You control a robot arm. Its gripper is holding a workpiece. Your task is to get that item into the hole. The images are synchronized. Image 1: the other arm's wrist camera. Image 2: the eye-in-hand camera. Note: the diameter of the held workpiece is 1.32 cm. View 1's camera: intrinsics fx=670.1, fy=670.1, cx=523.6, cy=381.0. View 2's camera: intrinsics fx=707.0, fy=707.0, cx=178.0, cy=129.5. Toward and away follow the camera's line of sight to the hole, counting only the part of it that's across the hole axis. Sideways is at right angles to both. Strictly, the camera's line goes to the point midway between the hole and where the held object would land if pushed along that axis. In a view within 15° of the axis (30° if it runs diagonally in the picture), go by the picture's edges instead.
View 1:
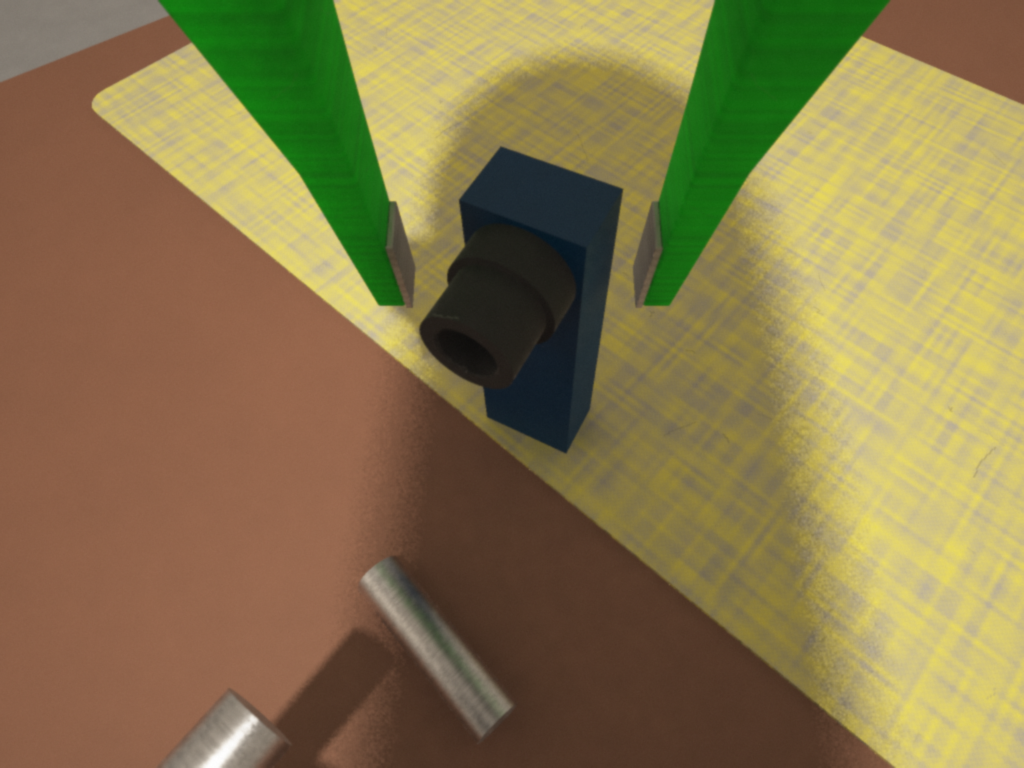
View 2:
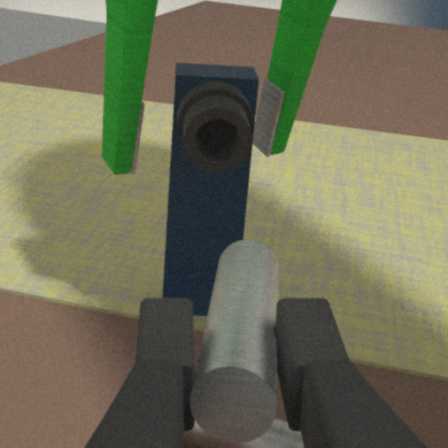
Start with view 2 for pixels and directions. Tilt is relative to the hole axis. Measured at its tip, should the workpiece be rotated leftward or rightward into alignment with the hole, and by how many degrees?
Leftward, 7°
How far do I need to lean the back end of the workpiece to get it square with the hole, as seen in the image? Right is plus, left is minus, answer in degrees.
7°
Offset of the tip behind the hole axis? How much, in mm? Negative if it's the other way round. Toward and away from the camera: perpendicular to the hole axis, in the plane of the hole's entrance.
4.7
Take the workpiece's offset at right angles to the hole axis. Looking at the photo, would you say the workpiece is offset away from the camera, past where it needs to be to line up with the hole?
Yes
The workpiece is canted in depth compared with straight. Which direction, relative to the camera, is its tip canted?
Away from the camera
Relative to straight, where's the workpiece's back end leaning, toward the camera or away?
It's leaning toward the camera.
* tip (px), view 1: (260, 716)
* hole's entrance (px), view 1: (465, 354)
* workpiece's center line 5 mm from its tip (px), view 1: (234, 745)
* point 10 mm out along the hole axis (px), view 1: (439, 393)
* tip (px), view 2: (248, 267)
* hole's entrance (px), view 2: (218, 140)
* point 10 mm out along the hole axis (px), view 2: (219, 152)
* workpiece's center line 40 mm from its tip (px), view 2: (236, 369)
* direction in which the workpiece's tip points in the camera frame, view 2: [0.14, -0.23, 0.96]
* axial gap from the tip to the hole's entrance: 70.0 mm
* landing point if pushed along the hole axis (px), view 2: (227, 153)
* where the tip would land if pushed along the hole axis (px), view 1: (481, 371)
